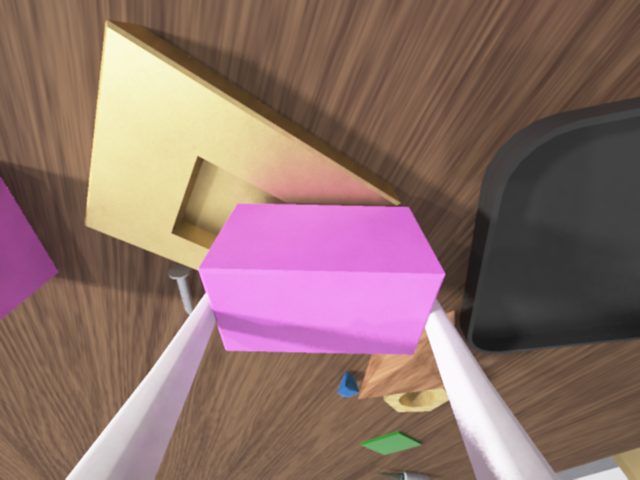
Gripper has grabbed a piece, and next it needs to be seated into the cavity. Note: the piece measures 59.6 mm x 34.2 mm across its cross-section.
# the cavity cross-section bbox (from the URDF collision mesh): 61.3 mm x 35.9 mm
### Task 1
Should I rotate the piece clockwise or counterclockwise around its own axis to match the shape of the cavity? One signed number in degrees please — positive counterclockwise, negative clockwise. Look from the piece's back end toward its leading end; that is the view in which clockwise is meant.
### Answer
-31
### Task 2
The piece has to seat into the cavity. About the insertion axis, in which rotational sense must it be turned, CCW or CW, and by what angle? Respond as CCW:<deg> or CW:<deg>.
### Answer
CW:31
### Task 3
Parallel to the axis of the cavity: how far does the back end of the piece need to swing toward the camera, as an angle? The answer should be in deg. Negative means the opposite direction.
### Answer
0
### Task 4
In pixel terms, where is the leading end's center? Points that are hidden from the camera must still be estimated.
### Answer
(322, 243)
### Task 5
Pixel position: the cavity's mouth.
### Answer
(261, 235)
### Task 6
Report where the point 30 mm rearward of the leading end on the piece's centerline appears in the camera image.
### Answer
(320, 303)
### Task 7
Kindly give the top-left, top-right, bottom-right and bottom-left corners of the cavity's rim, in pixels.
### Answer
(197, 155), (352, 237), (306, 291), (170, 233)
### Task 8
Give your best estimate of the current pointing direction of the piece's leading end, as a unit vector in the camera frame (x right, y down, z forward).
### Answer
[0.02, -0.57, 0.82]
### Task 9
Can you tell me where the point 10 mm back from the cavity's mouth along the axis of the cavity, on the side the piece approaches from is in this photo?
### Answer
(256, 251)
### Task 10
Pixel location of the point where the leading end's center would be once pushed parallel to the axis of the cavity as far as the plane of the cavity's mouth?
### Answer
(322, 239)
